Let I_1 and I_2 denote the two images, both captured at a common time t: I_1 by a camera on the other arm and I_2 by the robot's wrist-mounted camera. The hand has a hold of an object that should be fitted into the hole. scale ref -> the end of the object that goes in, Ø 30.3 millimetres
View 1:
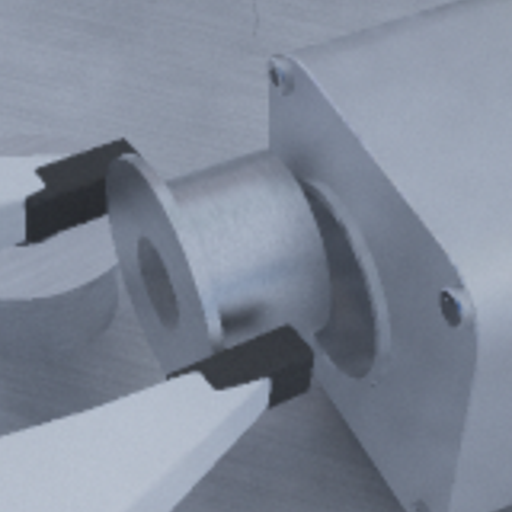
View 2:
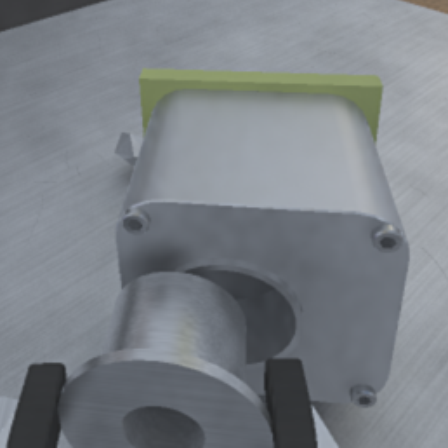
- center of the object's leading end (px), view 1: (286, 240)
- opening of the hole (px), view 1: (327, 285)
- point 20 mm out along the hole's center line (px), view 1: (211, 327)
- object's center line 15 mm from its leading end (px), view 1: (201, 270)
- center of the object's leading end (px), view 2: (179, 320)
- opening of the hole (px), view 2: (227, 319)
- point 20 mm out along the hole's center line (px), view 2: (222, 418)
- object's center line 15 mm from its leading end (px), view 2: (168, 391)
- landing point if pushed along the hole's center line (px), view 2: (180, 313)
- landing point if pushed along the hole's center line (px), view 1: (296, 237)

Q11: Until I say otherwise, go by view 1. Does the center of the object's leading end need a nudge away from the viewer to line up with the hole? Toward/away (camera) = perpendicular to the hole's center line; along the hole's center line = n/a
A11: no

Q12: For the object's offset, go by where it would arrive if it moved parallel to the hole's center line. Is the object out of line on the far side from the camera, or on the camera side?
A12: On the far side from the camera, 6.4 mm.

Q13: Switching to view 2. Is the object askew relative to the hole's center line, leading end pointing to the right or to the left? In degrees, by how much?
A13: 0.0°
